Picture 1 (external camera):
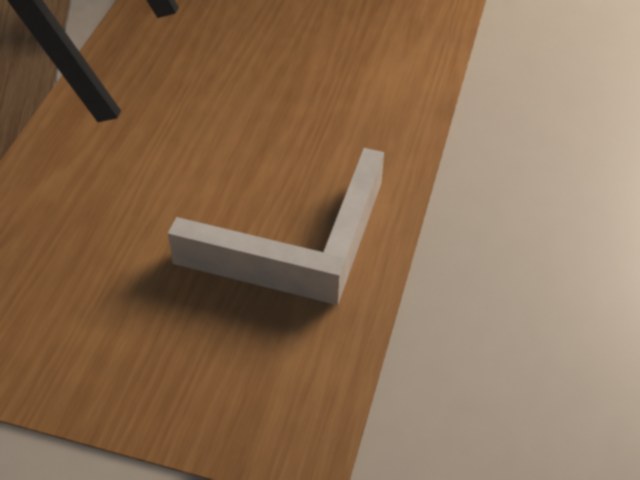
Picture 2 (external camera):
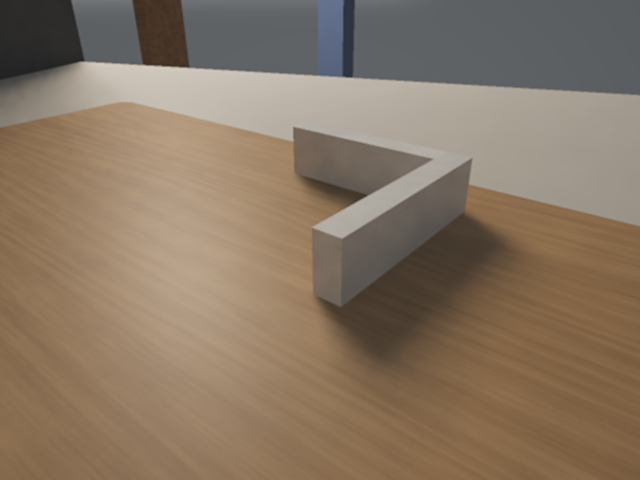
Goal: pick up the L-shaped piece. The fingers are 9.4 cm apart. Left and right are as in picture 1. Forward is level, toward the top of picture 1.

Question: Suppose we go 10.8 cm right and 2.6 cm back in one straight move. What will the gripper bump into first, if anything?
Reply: Nothing
